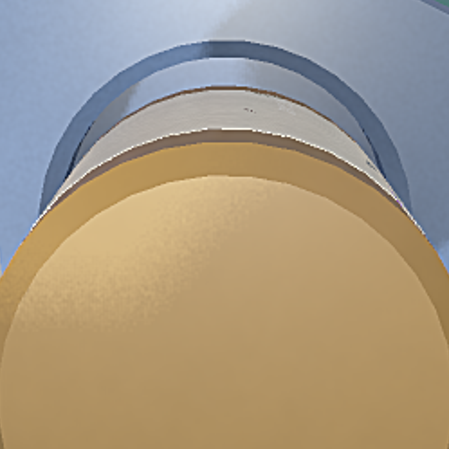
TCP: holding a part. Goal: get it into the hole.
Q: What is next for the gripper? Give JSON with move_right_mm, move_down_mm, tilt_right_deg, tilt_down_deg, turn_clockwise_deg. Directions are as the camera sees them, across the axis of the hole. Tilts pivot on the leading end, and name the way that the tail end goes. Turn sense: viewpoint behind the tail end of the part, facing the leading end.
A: {"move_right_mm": 0.0, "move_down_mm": -0.3, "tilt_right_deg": 0, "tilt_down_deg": 0, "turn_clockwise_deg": 0}
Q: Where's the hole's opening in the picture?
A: (225,226)
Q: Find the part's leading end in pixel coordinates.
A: (225,256)
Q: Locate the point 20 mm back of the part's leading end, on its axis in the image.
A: (225,306)
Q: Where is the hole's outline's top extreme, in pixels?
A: (225,58)
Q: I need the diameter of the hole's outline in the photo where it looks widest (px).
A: 337
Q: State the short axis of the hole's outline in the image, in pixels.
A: 330
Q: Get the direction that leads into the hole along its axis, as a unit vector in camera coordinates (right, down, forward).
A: [0.00, -0.09, 1.00]
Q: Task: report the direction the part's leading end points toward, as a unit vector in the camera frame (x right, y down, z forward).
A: [0.00, -0.10, 1.00]
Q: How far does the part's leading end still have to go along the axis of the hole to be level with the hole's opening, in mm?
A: Unclear when looking along the axis: about 6 to 22 mm. A look from the side would settle it.
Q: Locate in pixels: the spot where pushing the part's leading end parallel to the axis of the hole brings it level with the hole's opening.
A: (225,229)
